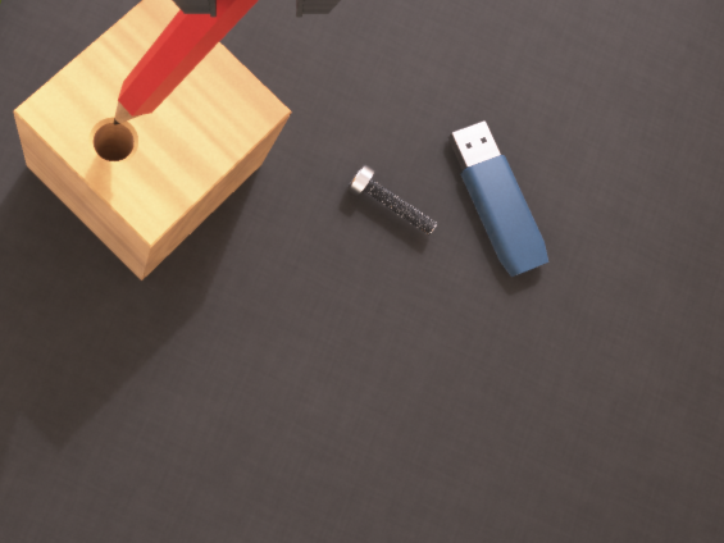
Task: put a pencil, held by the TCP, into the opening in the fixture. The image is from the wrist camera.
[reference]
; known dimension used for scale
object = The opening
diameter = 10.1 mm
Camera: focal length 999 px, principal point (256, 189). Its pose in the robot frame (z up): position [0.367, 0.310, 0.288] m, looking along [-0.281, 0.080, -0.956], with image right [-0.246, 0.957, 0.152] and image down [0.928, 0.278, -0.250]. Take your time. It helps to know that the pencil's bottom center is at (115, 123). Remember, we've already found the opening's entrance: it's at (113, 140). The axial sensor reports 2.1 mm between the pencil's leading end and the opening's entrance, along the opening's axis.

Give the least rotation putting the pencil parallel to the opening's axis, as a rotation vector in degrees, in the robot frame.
[13, 4, 0]
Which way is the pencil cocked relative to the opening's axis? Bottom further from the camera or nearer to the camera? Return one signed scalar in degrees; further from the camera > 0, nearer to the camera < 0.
-1
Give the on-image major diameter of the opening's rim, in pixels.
41 px
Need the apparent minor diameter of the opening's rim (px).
39 px
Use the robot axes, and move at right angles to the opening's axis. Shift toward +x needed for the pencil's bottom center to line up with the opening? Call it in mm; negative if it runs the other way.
+3.8
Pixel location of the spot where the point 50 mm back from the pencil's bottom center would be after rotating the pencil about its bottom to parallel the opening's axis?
(119, 44)
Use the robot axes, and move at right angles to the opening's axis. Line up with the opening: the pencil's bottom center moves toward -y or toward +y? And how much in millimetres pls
+y, 0.8 mm
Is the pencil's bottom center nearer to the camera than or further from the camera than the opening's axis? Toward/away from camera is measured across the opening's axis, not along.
further
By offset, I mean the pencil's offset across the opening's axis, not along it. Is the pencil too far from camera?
Yes
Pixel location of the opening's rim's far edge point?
(114, 121)
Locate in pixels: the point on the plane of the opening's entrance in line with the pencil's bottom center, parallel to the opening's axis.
(115, 125)
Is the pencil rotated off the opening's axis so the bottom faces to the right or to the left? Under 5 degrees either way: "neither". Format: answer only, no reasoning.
left
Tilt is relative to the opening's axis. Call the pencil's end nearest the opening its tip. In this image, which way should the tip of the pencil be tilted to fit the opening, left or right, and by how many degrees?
Right, 14 degrees
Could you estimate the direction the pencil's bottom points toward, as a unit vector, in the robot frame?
[0.07, -0.23, -0.97]
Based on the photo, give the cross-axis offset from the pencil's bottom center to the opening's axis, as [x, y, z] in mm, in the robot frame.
[3.8, 0.8, 0.0]
